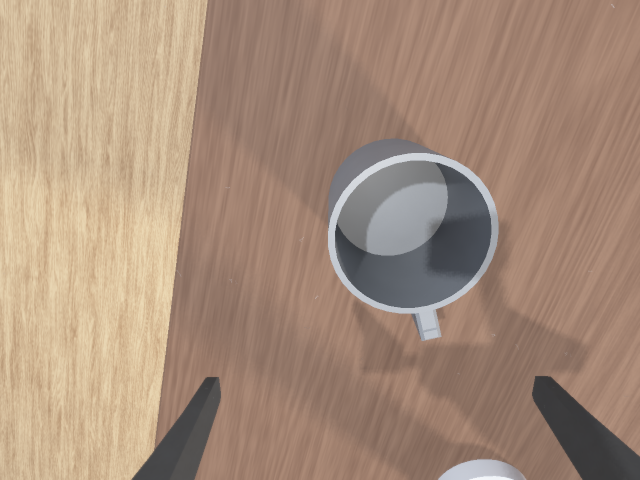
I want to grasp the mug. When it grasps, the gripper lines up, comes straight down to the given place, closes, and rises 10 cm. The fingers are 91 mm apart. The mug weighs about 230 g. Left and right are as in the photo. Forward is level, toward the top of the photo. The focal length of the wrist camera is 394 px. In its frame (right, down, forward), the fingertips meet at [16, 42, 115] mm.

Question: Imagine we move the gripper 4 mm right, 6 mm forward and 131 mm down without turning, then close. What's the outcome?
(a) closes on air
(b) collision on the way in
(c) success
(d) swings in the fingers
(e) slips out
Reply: c

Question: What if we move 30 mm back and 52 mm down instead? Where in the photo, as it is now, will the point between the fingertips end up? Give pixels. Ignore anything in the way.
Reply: [359, 361]

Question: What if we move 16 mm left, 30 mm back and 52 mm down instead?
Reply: [322, 361]

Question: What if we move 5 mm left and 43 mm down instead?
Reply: [350, 312]

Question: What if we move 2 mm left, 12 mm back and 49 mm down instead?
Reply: [356, 330]

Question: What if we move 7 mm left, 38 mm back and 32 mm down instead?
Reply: [344, 408]

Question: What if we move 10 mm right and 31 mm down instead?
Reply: [393, 328]

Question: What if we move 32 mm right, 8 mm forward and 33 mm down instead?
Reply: [454, 306]
